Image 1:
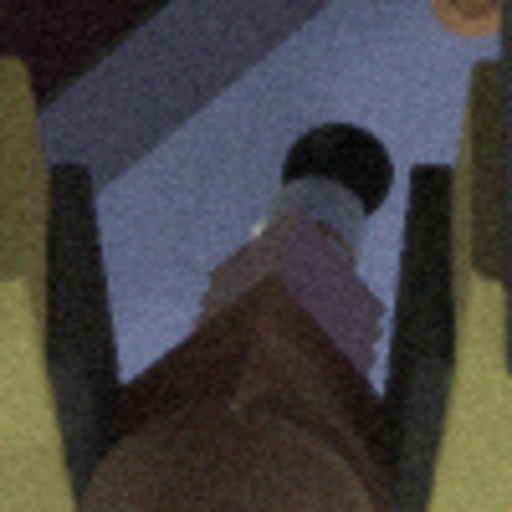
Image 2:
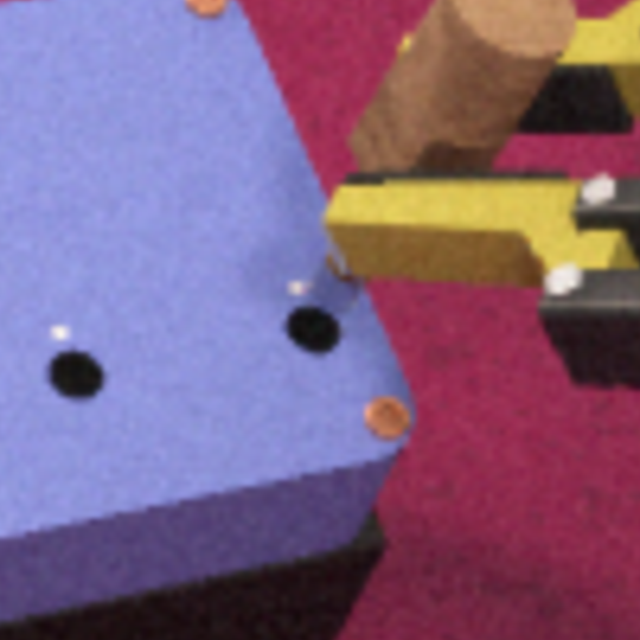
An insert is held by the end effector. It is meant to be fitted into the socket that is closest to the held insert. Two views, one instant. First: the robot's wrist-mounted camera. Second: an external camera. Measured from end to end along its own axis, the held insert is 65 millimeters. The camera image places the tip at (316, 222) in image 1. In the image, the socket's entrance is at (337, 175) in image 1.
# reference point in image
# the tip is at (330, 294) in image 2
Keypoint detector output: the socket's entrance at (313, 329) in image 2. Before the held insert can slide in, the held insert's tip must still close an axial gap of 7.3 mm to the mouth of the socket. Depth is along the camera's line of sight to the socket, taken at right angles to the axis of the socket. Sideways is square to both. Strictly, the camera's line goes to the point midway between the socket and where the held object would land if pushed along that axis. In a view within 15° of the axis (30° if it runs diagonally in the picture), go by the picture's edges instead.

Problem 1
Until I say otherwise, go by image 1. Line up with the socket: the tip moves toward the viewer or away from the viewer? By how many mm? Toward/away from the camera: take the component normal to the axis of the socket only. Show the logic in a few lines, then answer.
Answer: Image 1: tip at (316, 222), socket at (337, 175)
Image 2: tip at (330, 294), socket at (313, 329)
Let g be the gap along the axis, d the offset away from image 1's camera, and s the offset to the right in image 1
s ≈ -1.4 mm
In image 1 it looks 3.3 mm out along the axis: 0.46 g + 0.89 d + 0.01 s = 3.3
In image 2 it looks 5.4 mm out along the axis: 0.59 g - 0.81 s = 5.4
Solving: g = 7.2 mm, d = 0.0 mm
Final answer: 0.0 mm
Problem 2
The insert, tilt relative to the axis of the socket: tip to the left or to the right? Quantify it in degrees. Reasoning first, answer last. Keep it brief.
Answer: Tip at (316, 222)
30 mm back along its center line: (263, 418)
If it were straight, that would be at (307, 455)
The difference has a component of 44.4 px to the left
At about 15.95 px/mm, that's 44.4 / 15.95 = 2.8 mm
Its rear end leans asin(2.8 / 30) = 5° that way, so its tip points to the right
Final answer: 5 degrees right
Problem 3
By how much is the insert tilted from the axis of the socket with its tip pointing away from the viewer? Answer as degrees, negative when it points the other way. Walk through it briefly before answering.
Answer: If it were straight, the insert would be seen about 28° from end-on
It's seen about 24° from end-on
Its rear end leans 28 - 24 = 4° toward the viewer, so its tip points away from the viewer
Final answer: 4
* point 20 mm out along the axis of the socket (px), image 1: (333, 315)
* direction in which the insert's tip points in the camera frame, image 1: [0.12, -0.62, 0.77]
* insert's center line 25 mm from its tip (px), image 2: (397, 188)
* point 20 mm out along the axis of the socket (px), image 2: (350, 251)
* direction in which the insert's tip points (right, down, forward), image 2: [-0.33, 0.62, 0.71]
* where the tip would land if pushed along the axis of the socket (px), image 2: (317, 322)
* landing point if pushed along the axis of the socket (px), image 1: (318, 174)
